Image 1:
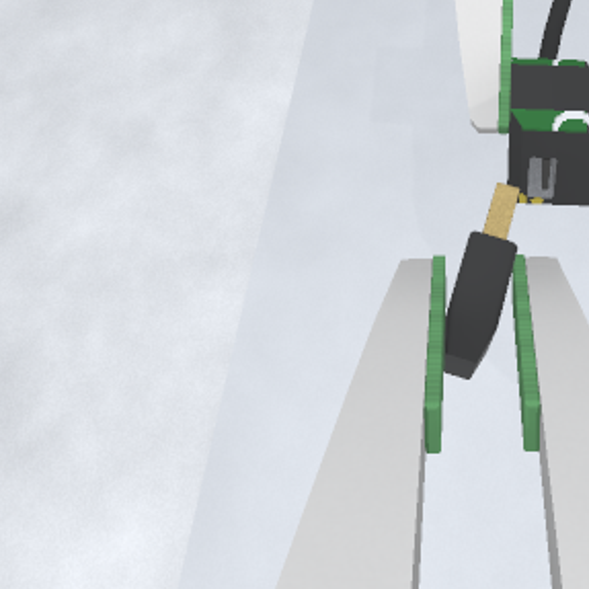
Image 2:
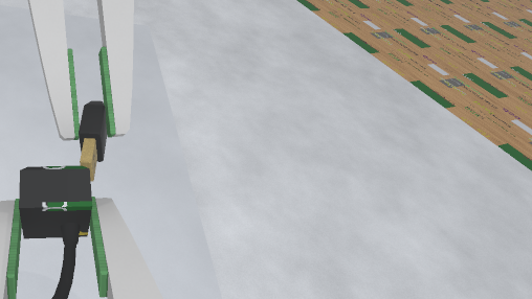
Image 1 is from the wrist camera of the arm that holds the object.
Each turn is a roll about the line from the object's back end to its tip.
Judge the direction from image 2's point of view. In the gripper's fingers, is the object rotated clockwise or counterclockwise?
Counterclockwise
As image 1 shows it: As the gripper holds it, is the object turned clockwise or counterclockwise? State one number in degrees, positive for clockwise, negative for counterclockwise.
7
